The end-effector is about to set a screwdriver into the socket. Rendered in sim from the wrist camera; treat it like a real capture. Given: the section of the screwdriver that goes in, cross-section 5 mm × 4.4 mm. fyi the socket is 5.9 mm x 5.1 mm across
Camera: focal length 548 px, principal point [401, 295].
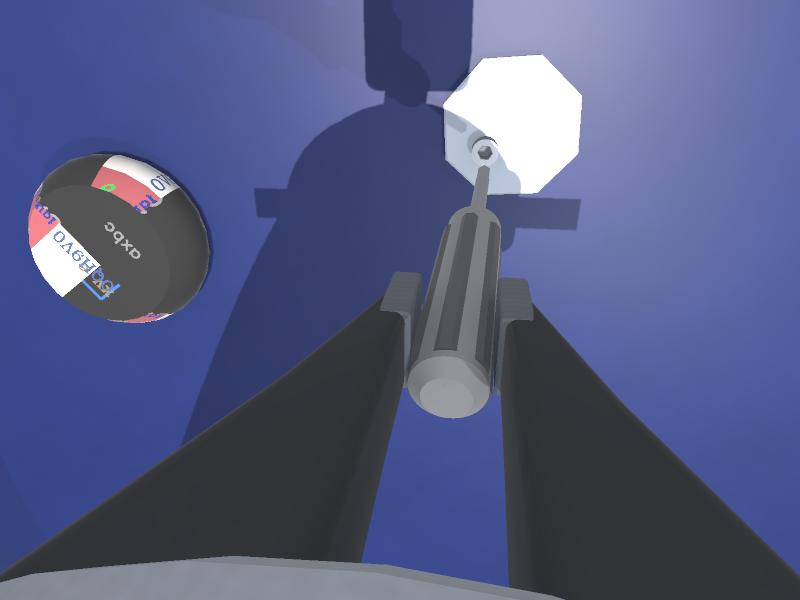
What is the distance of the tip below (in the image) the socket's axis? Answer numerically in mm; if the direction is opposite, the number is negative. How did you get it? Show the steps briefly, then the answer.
Tip at [484, 170], socket at [485, 152]
Gap along the axis ≈ 23.5 mm
Pushed straight in, it lands at [483, 157]
Its miss has a component of 4.7 px down in the image
Scale that way ≈ 2.37 px/mm
Offset = 4.7 / 2.37 = 2.0 mm
Answer: 2.0
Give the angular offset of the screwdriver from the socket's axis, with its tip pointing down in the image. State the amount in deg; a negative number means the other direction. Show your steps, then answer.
Tip at [484, 170]
50 mm back along its center line: [474, 226]
If it were straight, that would be at [486, 210]
The difference has a component of 16.8 px down in the image
At about 3.07 px/mm, that's 16.8 / 3.07 = 5.5 mm
Its back end leans asin(5.5 / 50) = 6° that way, so its tip points up in the image
Answer: -6
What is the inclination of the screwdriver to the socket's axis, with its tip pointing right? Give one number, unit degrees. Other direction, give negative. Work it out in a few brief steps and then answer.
Tip at [484, 170]
50 mm back along its center line: [474, 226]
If it were straight, that would be at [486, 210]
The difference has a component of 10.2 px left
At about 3.23 px/mm, that's 10.2 / 3.23 = 3.2 mm
Its back end leans asin(3.2 / 50) = 4° that way, so its tip points right
Answer: 4
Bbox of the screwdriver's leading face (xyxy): [478, 165, 489, 176]
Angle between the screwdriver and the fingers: 10 degrees
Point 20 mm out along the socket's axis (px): [485, 163]
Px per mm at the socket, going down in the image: 2.4
